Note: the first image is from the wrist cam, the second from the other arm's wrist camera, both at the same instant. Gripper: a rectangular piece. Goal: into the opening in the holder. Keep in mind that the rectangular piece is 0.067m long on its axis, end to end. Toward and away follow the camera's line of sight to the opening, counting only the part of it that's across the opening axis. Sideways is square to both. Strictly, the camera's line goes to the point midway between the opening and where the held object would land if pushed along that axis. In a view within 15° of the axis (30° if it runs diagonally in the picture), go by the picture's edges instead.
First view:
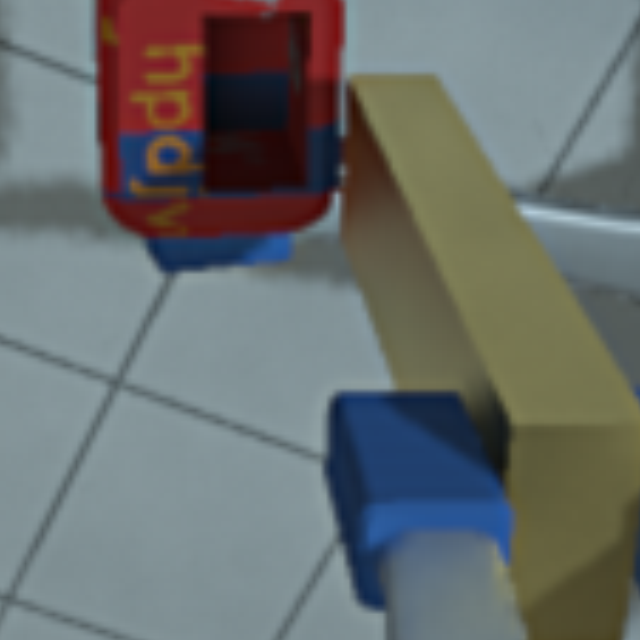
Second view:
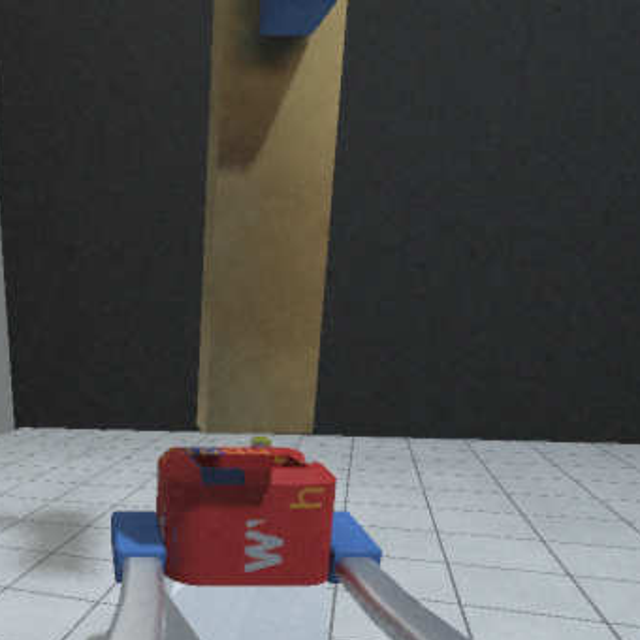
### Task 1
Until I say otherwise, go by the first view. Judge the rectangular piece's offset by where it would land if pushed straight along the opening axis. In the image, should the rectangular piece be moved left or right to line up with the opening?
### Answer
Left
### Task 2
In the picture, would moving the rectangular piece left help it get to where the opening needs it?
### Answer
Yes
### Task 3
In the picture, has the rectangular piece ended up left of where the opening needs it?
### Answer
No
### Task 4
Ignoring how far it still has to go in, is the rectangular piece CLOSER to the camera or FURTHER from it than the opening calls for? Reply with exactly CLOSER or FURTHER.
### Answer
FURTHER
